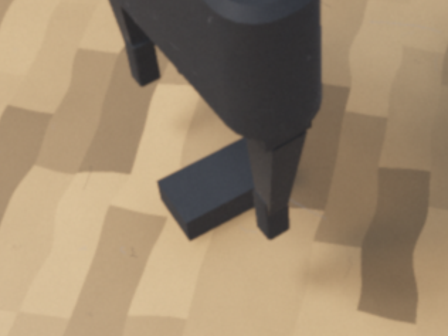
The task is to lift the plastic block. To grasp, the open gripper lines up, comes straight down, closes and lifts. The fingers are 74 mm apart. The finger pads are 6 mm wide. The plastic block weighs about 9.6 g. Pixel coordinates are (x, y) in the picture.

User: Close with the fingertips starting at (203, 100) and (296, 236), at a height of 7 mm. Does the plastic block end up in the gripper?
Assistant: Yes
